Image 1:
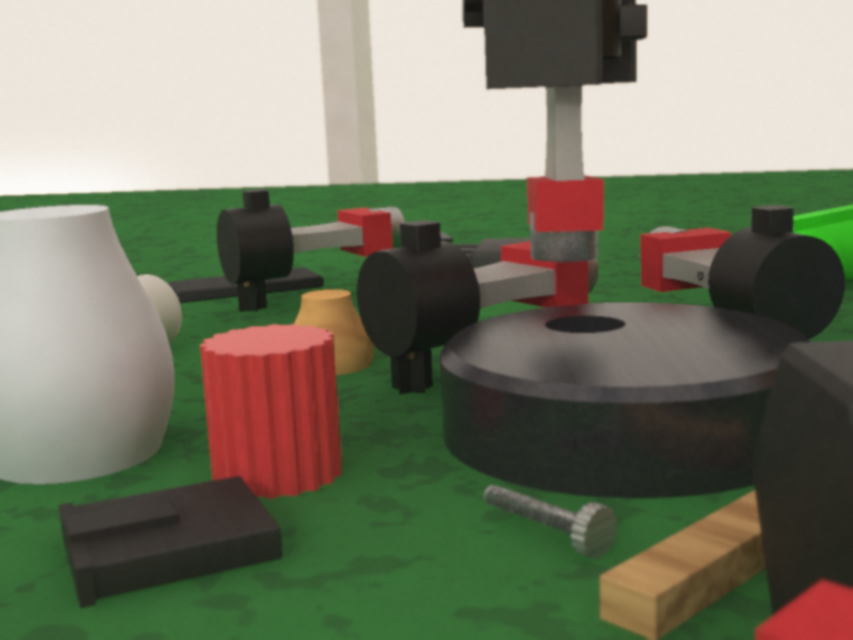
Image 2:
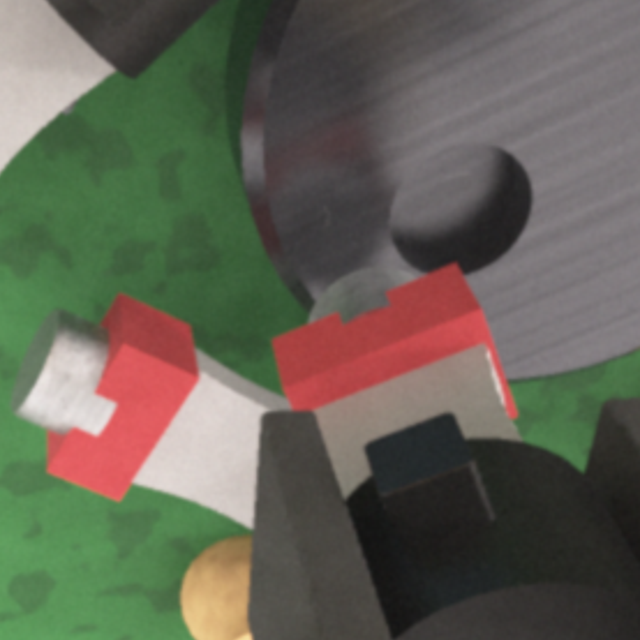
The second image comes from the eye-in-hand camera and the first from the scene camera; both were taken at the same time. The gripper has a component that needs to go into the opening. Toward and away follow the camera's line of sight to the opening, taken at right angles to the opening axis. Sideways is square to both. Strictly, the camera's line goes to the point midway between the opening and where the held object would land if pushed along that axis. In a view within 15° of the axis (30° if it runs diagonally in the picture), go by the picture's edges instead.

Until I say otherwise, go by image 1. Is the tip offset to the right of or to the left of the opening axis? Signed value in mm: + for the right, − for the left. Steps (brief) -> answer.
Tip at (564, 257), opening at (584, 324)
Gap along the axis ≈ 10.9 mm
Pushed straight in, it lands at (565, 310)
Its miss has a component of 19.6 px to the left
Scale that way ≈ 5.06 px/mm
Offset = 19.6 / 5.06 = 3.9 mm
So: -3.9
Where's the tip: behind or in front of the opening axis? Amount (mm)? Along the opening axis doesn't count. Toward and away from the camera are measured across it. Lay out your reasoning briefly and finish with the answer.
Image 1: tip at (564, 257), opening at (584, 324)
Image 2: tip at (370, 323), opening at (460, 212)
Let g be the gap along the axis, d the offset away from image 1's camera, and s the offset to the right in image 1
s ≈ -3.9 mm
In image 1 it looks 13.5 mm out along the axis: 0.97 g + 0.22 d = 13.5
In image 2 it looks -13.6 mm across the axis (right is positive): -0.92 d + 0.38 s = -13.6
Solving: g = 10.9 mm, d = 13.2 mm
So: behind, 13.2 mm
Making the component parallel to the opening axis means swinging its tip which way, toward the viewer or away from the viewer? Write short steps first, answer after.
If it were straight, the component would be seen about 81° from end-on
It's seen about 83° from end-on
Its tail end leans 83 - 81 = 2° away from the viewer, so its tip points toward the viewer
So: away
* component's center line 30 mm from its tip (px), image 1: (563, 107)
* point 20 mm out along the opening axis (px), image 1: (583, 221)
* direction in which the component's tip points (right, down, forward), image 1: [0.02, 0.98, 0.17]
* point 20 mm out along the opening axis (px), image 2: (519, 293)
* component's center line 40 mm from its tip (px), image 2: (461, 561)
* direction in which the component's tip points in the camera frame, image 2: [0.02, -0.58, 0.81]
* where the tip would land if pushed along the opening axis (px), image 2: (350, 279)
